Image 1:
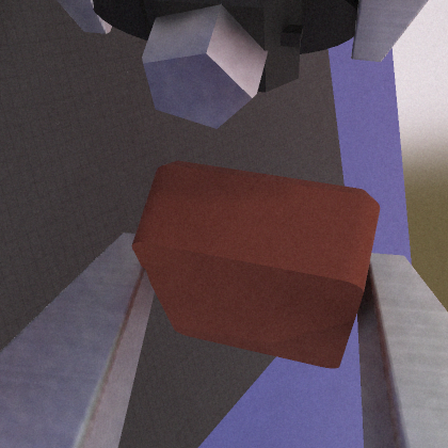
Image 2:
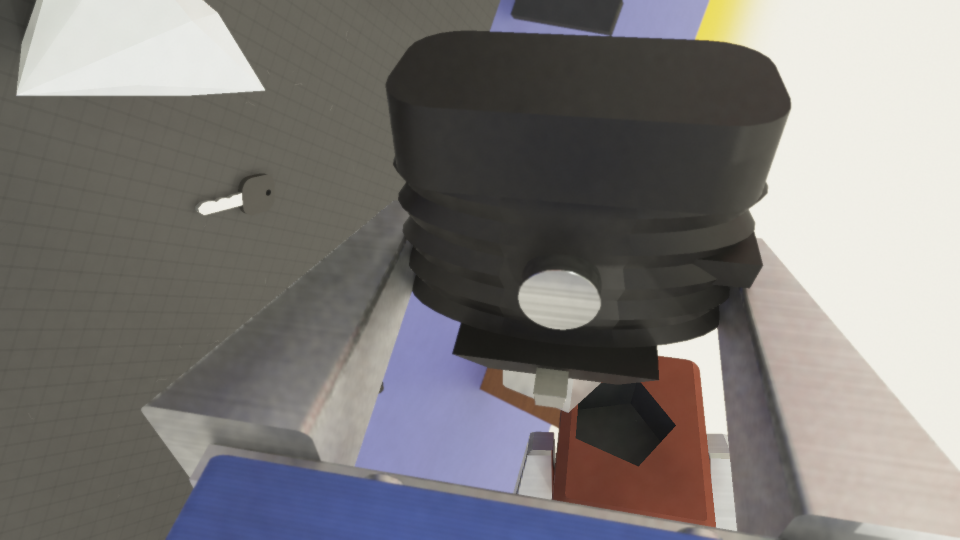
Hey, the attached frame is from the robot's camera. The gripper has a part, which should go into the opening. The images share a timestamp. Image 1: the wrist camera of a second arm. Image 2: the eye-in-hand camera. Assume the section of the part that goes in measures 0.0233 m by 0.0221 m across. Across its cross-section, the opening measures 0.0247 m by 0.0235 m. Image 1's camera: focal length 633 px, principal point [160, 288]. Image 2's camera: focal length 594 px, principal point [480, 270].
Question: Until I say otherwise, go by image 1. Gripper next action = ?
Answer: Swing the part's rear end 2° toward the camera, pivoting on its tip. Shift the part 18.5 mm right and 2.5 mm away from the camera. Then push it straight in.
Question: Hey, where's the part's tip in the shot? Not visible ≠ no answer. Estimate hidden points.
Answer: [194, 92]
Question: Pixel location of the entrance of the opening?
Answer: [252, 234]
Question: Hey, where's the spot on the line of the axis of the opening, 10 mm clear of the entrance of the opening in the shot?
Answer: [264, 189]
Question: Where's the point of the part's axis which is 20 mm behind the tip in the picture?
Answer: [218, 16]
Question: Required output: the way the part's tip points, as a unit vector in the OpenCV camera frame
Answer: [-0.26, 0.90, -0.34]
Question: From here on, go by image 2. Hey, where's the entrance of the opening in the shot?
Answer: [621, 417]
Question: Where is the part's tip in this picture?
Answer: [554, 366]
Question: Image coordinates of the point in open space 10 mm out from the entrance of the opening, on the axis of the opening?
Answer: [627, 393]
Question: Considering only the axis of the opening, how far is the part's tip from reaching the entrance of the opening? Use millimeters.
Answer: 25.1 mm
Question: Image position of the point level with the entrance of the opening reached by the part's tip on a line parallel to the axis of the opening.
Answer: [546, 430]
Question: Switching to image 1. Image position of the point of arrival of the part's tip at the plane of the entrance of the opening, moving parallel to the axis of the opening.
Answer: [159, 202]
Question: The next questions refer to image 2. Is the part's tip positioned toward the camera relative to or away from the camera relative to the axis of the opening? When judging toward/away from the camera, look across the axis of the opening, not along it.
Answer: toward
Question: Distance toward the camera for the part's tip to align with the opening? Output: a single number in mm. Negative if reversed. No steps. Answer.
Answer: -8.7
